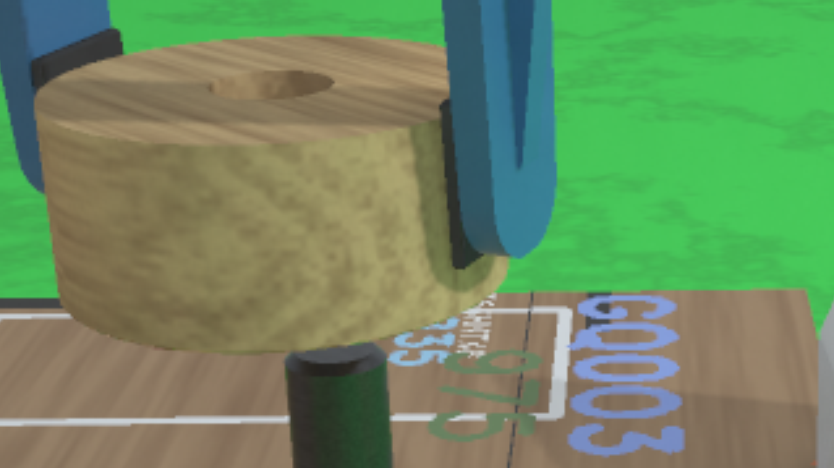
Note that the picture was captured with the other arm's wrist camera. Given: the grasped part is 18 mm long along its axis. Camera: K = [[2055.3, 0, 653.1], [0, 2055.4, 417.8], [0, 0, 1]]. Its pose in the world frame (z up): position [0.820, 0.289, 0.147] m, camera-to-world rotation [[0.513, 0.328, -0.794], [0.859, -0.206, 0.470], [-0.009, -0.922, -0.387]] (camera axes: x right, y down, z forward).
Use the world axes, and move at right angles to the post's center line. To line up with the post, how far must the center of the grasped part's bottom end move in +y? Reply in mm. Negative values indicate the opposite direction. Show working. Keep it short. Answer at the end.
Move right ≈ 3.9 mm, along [0.35, 0.94, 0.00]
Move away from the camera ≈ 5.8 mm, along [-0.94, 0.35, 0.00]
y: 3.9 × 0.94 + 5.8 × 0.35 = 5.7 mm
=> 5.7
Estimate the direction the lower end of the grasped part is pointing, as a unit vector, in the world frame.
[0.00, 0.00, -1.00]
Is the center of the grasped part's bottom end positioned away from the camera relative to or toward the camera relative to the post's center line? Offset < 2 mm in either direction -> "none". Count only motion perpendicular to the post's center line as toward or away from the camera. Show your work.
Lower end at (287, 275), post at (334, 348)
Gap along the axis ≈ 9.5 mm
Pushed straight on, it lands at (295, 373)
Its miss has a component of 21.8 px toward the camera
Scale that way ≈ 3.77 px/mm
Offset = 21.8 / 3.77 = 5.8 mm
=> Toward
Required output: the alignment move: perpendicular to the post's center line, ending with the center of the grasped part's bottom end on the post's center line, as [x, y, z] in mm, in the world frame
[-4.1, 5.6, 0.0]
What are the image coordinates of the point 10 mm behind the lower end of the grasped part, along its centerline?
(278, 169)
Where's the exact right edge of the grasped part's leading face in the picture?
(506, 261)
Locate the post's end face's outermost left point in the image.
(293, 351)
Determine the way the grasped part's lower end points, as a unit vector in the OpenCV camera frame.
[0.01, 0.92, 0.39]
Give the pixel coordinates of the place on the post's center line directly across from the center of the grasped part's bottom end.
(327, 253)
